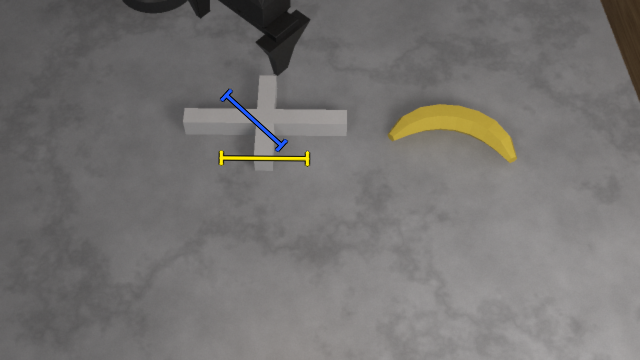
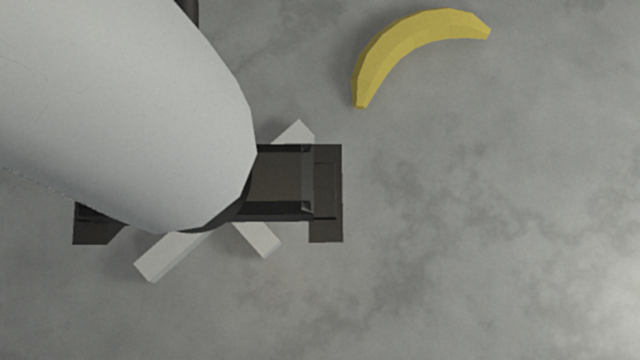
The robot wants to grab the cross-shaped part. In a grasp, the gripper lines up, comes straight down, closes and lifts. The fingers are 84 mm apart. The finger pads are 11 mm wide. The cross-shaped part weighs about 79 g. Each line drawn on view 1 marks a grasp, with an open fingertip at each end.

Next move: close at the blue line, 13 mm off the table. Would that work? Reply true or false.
true
